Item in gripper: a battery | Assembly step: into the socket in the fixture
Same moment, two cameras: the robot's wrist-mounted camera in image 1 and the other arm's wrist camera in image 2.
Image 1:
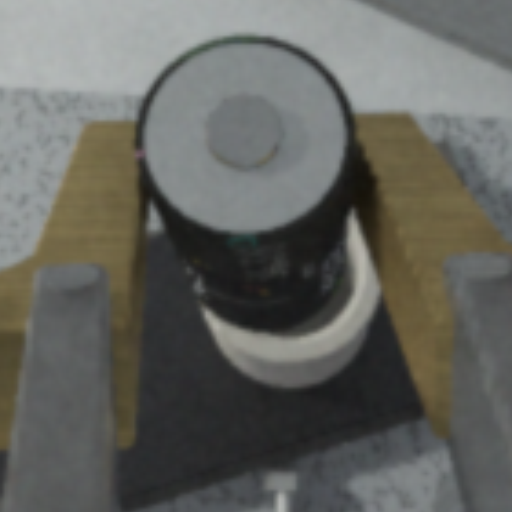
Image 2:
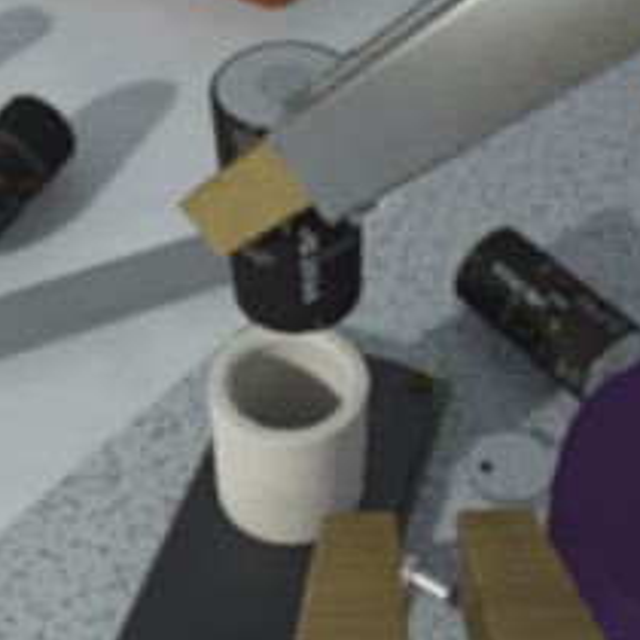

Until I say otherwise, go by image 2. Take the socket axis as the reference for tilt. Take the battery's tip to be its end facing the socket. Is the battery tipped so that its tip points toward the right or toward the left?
Its tip points toward the right.
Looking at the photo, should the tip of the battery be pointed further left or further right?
It should be pointed further left.
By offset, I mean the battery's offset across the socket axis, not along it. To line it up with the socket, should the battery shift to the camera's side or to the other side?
the other side
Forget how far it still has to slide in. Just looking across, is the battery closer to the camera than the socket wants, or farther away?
closer
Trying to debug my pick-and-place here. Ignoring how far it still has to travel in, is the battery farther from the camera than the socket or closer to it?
Closer
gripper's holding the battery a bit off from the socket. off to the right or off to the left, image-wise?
to the right
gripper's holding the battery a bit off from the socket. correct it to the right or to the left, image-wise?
to the left
